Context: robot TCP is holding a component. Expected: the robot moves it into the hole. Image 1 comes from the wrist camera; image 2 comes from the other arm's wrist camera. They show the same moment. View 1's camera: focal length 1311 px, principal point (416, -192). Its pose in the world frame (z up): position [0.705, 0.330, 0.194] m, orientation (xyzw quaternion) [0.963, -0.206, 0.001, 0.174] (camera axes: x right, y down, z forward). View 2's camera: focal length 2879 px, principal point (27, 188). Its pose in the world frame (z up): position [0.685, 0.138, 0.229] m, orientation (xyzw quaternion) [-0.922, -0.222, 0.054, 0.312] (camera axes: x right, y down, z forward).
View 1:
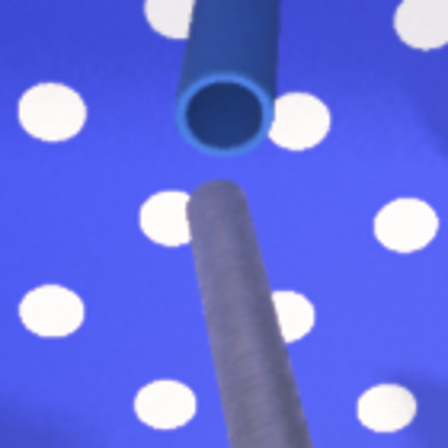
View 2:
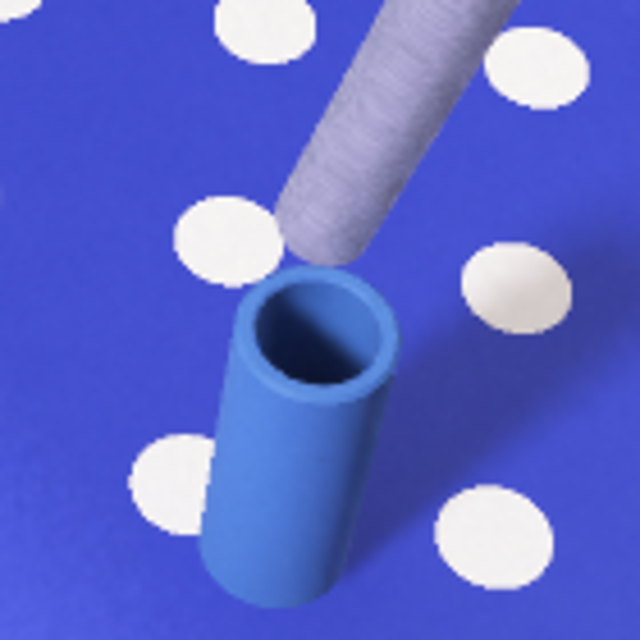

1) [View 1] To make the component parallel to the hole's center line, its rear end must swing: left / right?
Left
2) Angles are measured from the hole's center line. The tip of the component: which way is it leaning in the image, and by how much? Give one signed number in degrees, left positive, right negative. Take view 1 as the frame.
12°
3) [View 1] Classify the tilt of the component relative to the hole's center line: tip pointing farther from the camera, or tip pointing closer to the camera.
Farther
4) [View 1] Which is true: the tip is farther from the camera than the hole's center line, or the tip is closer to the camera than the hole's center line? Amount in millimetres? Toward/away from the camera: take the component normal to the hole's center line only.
2 mm farther
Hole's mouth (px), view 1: (224, 115)
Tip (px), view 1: (216, 206)
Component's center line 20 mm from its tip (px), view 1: (244, 329)
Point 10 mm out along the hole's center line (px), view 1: (218, 164)
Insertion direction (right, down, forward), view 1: [-0.07, -0.33, 0.94]
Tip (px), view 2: (323, 221)
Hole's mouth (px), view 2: (318, 330)
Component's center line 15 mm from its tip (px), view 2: (386, 114)
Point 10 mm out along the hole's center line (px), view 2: (335, 250)
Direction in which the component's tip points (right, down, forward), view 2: [-0.17, 0.46, 0.87]
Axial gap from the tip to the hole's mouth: 15 mm
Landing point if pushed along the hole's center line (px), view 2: (298, 343)
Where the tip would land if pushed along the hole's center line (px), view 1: (224, 129)
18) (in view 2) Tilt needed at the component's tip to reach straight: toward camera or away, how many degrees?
Toward, 7°
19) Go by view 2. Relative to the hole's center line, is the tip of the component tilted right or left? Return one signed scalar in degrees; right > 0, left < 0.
-10
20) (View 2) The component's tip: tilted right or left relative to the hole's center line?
Left
